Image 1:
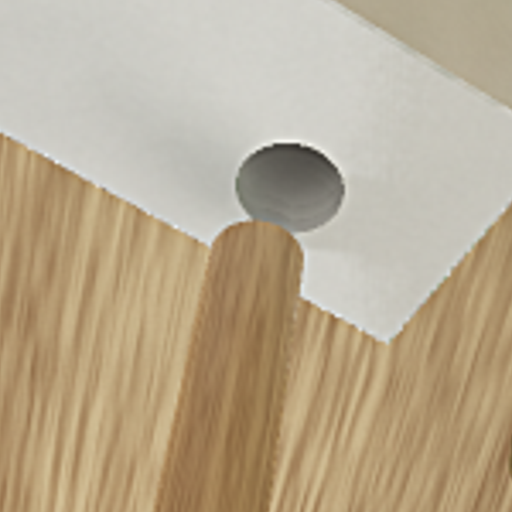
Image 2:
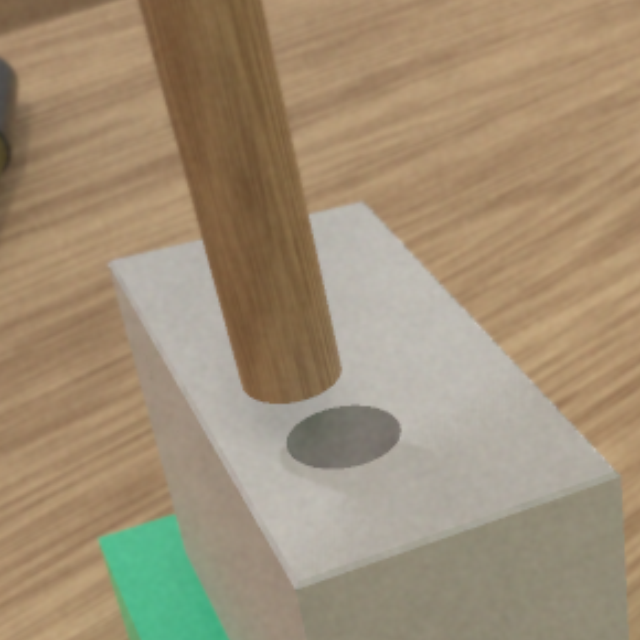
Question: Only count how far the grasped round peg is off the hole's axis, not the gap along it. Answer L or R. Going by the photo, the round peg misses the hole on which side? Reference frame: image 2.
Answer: L

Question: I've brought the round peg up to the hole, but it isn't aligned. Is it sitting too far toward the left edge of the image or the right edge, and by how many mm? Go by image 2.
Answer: The left edge, 3 mm

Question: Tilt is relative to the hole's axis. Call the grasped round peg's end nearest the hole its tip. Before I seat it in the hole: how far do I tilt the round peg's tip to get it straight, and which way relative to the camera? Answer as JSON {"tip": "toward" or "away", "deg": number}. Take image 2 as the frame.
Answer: {"tip": "toward", "deg": 2}

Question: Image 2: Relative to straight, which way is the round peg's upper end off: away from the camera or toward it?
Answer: Its upper end is off toward the camera.

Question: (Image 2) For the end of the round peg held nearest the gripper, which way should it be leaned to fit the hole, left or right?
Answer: right
